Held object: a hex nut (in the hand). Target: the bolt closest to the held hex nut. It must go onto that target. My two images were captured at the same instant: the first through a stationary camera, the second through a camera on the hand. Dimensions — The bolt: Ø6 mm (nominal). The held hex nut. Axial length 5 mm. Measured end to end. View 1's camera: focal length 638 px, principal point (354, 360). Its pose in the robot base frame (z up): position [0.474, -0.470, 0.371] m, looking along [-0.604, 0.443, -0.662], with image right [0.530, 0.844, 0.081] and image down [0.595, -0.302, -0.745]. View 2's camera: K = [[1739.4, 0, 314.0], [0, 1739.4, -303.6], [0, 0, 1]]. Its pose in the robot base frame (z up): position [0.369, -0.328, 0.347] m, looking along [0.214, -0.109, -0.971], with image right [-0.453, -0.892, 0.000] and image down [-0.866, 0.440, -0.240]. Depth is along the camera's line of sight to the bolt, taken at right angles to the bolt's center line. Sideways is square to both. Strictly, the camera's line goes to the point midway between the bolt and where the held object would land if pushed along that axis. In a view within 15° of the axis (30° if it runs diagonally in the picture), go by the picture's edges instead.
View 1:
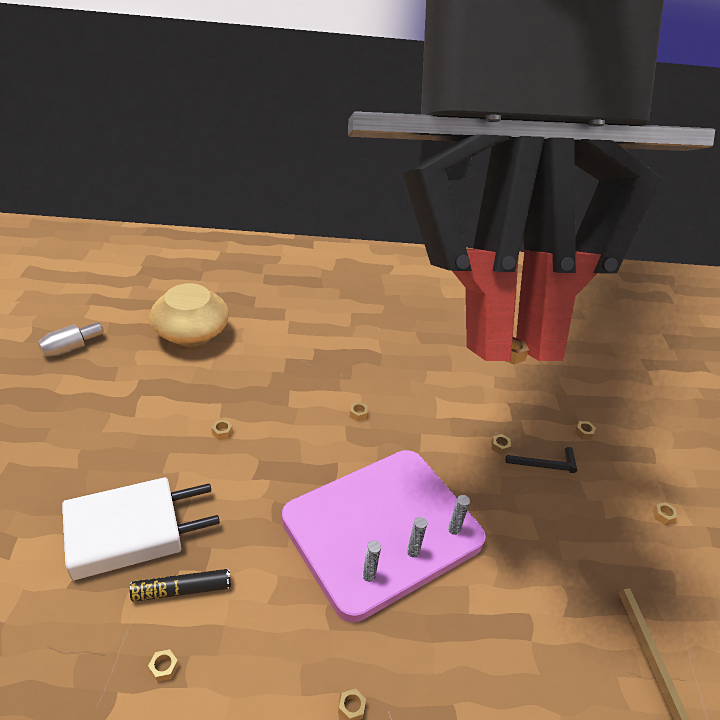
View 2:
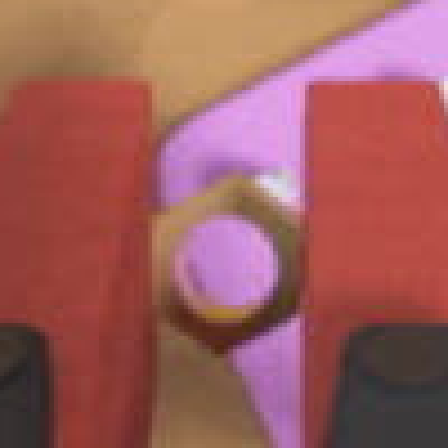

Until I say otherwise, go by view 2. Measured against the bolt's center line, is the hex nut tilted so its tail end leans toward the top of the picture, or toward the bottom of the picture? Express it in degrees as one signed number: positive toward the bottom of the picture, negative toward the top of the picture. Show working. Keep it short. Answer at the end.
Leading end at (234, 254)
10 mm back along its center line: (216, 283)
If it were straight, that would be at (226, 266)
The difference has a component of 16.6 px toward the bottom of the picture
At about 17.05 px/mm, that's 16.6 / 17.05 = 1.0 mm
Its tail end leans asin(1.0 / 10) = 6° that way, so its leading end points toward the top of the picture
Final answer: 6
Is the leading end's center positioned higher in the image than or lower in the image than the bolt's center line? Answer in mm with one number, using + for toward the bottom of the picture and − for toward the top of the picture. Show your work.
Leading end at (234, 254), bolt at (267, 200)
Gap along the axis ≈ 86.3 mm
Pushed straight on, it lands at (267, 201)
Its miss has a component of 1.2 px toward the bottom of the picture
Scale that way ≈ 9.01 px/mm
Offset = 1.2 / 9.01 = 0.1 mm
Final answer: 0.1
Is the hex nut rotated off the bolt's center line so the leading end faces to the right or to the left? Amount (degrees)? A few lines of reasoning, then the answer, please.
Leading end at (234, 254)
10 mm back along its center line: (216, 283)
If it were straight, that would be at (226, 266)
The difference has a component of 10.5 px to the left
At about 16.22 px/mm, that's 10.5 / 16.22 = 0.6 mm
Its tail end leans asin(0.6 / 10) = 3° that way, so its leading end points to the right
Final answer: Right, 3°
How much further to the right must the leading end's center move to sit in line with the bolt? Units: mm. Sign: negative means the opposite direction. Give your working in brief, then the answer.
Leading end at (234, 254), bolt at (267, 200)
Gap along the axis ≈ 86.3 mm
Pushed straight on, it lands at (267, 201)
Its miss has a component of 0.0 px to the left
Scale that way ≈ 8.66 px/mm
Offset = 0.0 / 8.66 = 0.0 mm
Final answer: 0.0
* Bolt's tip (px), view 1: (463, 499)
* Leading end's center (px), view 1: (510, 356)
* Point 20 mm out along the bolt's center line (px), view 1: (472, 471)
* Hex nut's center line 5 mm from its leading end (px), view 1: (514, 344)
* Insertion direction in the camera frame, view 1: [-0.08, 0.75, 0.66]
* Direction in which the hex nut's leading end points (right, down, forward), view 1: [-0.14, 0.81, 0.58]
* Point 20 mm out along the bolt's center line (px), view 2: (262, 207)
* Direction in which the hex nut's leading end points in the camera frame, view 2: [0.07, 0.14, 0.99]
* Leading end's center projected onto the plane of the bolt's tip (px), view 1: (463, 499)
